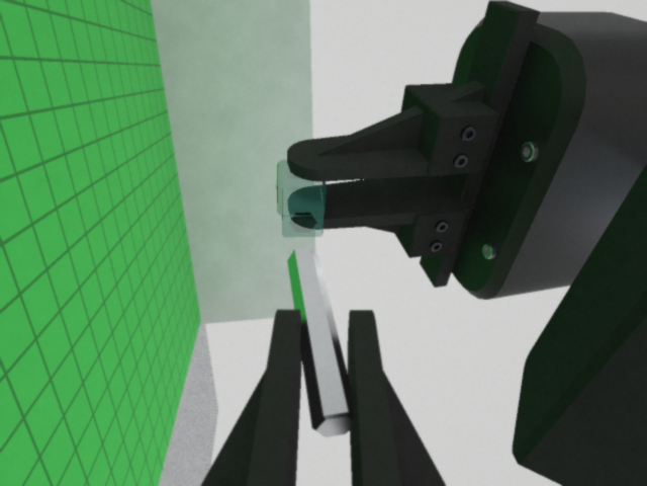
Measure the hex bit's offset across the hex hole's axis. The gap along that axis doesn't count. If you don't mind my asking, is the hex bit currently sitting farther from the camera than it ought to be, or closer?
closer

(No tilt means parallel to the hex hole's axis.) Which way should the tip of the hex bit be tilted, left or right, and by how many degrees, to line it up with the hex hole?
Right, 5 degrees

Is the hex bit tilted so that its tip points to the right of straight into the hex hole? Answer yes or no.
no

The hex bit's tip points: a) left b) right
a
